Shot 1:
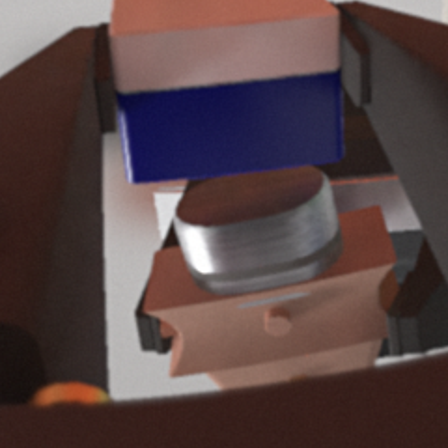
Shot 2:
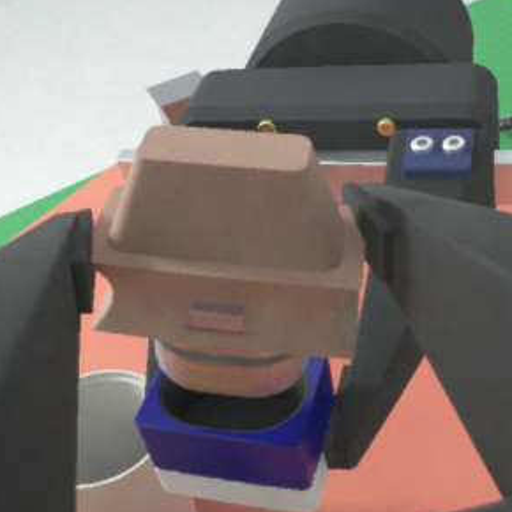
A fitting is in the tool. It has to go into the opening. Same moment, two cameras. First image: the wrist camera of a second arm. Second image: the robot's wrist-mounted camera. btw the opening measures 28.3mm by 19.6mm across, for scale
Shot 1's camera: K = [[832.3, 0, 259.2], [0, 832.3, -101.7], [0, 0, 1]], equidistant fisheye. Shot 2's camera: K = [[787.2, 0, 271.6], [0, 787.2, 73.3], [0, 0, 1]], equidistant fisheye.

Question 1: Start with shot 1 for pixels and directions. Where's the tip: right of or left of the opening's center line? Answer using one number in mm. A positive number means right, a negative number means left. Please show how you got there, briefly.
Tip at (249, 194), opening at (228, 142)
Gap along the axis ≈ 11.0 mm
Pushed straight in, it lands at (244, 136)
Its miss has a component of 16.7 px right
Scale that way ≈ 6.08 px/mm
Offset = 16.7 / 6.08 = 2.7 mm
So: +2.7
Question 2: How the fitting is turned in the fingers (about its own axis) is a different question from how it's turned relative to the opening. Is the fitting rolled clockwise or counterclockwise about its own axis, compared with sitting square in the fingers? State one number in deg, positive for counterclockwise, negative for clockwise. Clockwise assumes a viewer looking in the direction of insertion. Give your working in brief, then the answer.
Across its tip, its midline runs from (175, 208) to (323, 178)
Square in the fingers, that would run from (180, 197) to (321, 189)
So it's rolled about 18° clockwise
So: -18
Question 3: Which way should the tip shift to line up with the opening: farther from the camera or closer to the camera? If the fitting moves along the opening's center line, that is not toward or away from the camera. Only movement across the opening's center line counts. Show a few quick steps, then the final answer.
Shot 1: tip at (249, 194), opening at (228, 142)
Shot 2: tip at (232, 357), opening at (231, 387)
Let g be the gap along the axis, d the offset away from shot 1's camera, and s the offset to the right in shot 1
s ≈ 2.7 mm
In shot 1 it looks 9.2 mm out along the axis: 0.91 g - 0.41 d = 9.2
In shot 2 it looks 1.6 mm across the axis (right is positive): -0.41 d + 0.91 s = 1.6
Solving: g = 11.1 mm, d = 2.1 mm
So: closer
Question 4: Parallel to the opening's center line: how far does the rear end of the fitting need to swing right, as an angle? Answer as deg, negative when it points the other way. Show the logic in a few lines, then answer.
Tip at (249, 194)
30 mm back along its center line: (287, 327)
If it were straight, that would be at (259, 331)
The difference has a component of 27.5 px right
At about 5.42 px/mm, that's 27.5 / 5.42 = 5.1 mm
Its rear end leans asin(5.1 / 30) = 10° that way, so its tip points left
So: -10
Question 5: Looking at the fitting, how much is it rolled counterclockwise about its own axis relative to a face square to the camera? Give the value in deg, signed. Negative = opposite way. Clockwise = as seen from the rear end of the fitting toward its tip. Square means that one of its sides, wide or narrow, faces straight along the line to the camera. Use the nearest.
+7
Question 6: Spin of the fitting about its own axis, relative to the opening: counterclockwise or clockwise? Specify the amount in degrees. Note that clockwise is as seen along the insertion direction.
counterclockwise, 8°
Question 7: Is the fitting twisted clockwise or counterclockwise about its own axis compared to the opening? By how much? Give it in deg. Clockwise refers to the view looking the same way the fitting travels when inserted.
counterclockwise, 8°
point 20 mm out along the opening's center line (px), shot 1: (237, 245)
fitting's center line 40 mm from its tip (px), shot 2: (225, 179)
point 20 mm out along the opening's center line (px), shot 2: (210, 314)
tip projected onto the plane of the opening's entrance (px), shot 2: (243, 395)
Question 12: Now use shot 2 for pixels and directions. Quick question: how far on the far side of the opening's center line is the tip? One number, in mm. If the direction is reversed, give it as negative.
-3.0
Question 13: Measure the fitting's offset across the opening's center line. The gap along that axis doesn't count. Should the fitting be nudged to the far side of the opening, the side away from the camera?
Yes
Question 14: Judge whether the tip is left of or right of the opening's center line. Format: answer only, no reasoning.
right
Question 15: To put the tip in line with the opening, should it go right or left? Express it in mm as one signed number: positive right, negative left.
-1.7
